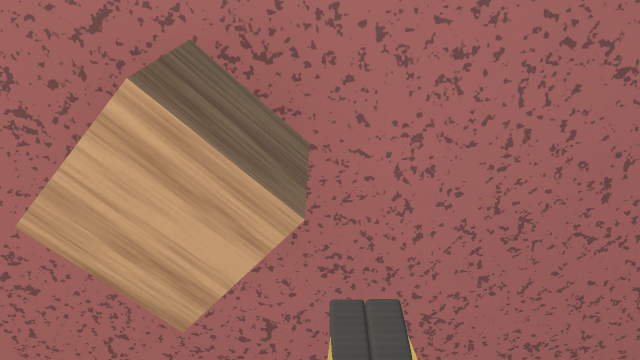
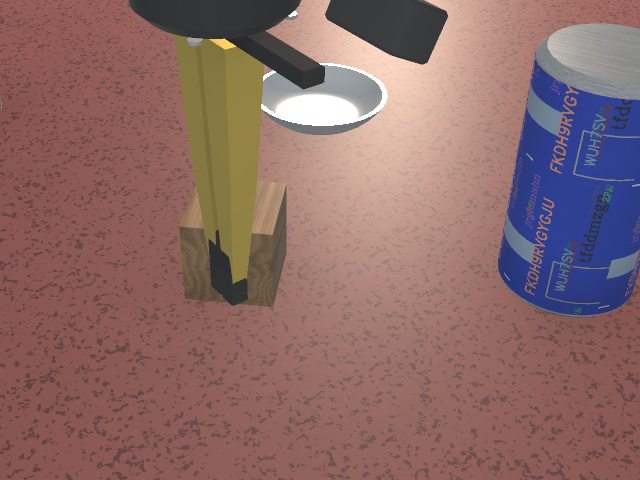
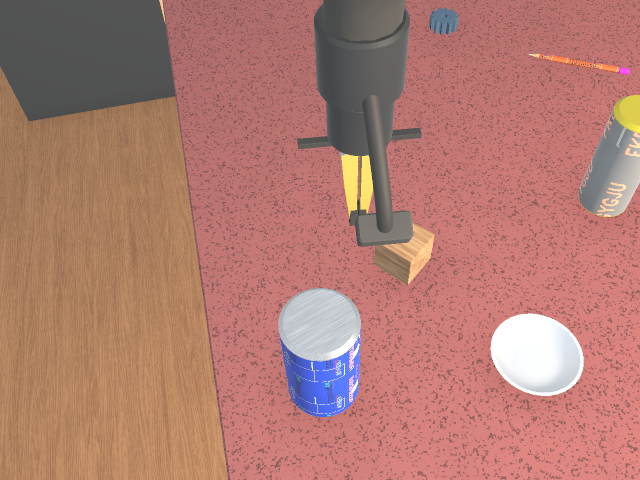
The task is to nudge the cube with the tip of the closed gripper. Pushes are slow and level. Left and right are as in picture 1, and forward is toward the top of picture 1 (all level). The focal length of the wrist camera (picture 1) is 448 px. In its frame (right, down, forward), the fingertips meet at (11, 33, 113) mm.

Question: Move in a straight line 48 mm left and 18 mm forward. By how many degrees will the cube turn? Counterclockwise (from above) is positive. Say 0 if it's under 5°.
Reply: -38

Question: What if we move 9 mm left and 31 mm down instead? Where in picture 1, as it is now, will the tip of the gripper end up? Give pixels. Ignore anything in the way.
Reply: (326, 240)

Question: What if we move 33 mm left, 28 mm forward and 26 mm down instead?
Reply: (241, 166)
